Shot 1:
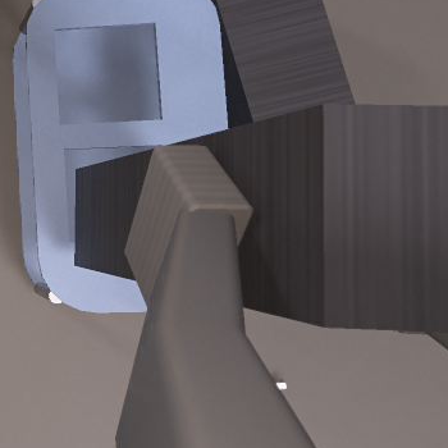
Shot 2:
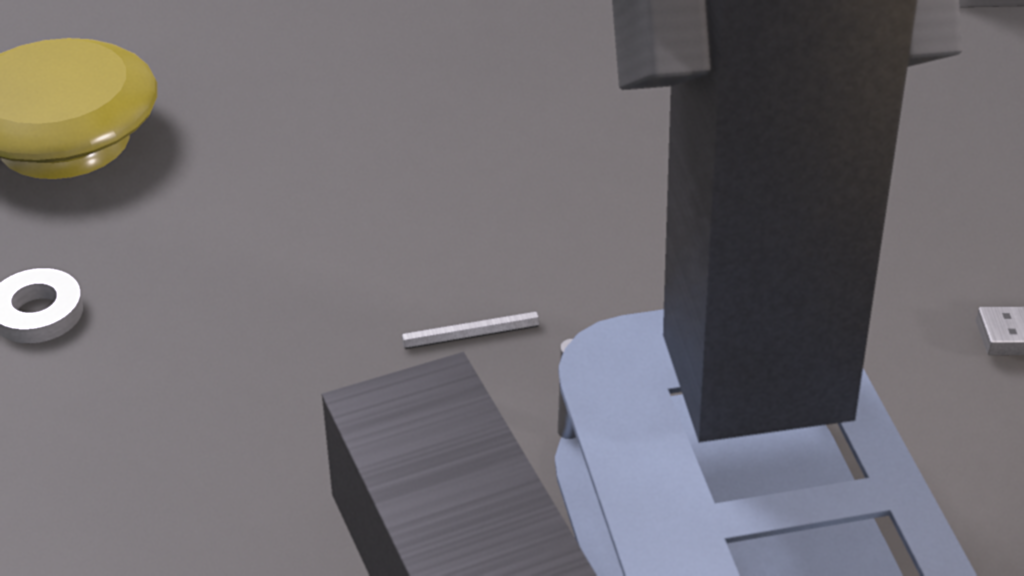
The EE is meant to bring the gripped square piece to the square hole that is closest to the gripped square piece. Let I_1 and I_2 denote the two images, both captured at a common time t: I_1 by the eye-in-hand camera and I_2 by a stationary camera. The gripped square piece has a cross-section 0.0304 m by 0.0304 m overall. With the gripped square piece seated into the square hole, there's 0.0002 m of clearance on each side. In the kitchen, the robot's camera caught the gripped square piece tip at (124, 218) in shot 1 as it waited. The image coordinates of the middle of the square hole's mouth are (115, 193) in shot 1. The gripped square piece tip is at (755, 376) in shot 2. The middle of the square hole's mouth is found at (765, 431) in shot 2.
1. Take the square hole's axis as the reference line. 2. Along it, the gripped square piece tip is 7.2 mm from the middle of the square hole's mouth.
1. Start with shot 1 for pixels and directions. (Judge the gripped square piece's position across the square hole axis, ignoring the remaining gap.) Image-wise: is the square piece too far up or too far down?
Too far down
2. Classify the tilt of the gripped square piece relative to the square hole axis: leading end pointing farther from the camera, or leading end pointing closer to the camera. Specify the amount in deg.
closer, 2°
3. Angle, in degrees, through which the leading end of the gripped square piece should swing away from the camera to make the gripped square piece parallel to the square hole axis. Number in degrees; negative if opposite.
2
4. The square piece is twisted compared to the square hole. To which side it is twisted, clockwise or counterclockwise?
Clockwise
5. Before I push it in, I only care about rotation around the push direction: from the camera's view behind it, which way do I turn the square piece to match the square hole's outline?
Counterclockwise
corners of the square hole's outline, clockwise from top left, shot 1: (63, 149), (161, 144), (168, 239), (69, 242)
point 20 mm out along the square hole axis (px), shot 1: (138, 189)
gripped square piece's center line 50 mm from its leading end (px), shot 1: (211, 218)
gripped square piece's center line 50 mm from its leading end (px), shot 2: (773, 171)
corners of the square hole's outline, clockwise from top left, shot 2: (667, 388), (812, 366), (869, 477), (714, 503)
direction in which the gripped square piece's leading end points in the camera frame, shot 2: [0.04, 0.75, 0.65]
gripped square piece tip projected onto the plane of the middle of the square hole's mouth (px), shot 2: (751, 402)
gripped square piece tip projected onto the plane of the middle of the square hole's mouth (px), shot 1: (117, 219)
